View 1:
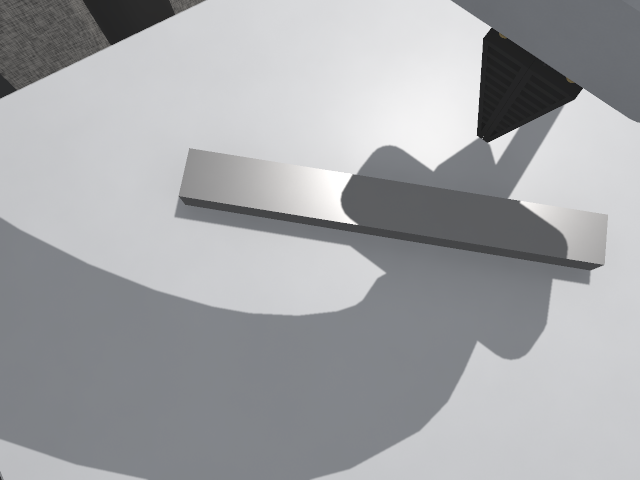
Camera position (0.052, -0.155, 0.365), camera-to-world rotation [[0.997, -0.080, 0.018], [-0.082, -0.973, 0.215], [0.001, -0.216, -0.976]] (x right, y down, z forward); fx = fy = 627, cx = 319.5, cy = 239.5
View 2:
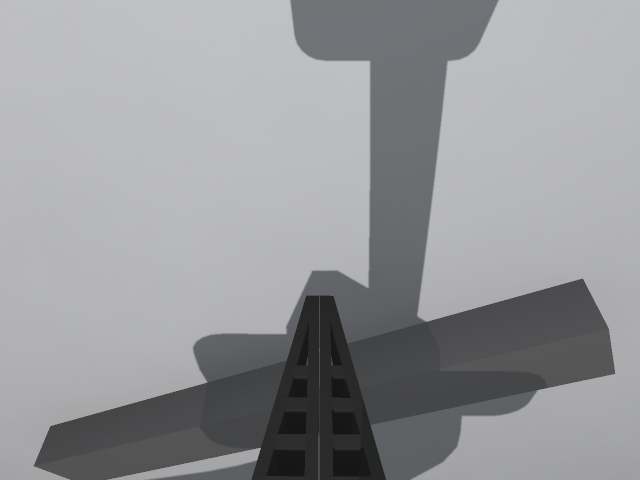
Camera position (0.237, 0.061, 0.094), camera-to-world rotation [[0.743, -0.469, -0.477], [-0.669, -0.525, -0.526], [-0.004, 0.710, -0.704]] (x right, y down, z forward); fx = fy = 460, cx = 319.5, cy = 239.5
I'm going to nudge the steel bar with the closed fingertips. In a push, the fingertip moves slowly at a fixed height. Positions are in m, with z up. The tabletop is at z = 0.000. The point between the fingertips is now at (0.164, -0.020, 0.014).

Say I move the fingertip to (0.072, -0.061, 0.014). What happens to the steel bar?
It slides, and turns counterclockwise by about 10° (seen from above).

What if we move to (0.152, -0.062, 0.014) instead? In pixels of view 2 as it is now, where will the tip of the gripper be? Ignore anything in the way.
(374, 374)

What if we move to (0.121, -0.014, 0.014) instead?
(211, 350)

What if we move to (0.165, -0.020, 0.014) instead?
(324, 305)

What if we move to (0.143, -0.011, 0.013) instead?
(249, 321)

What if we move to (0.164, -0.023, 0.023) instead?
(326, 339)
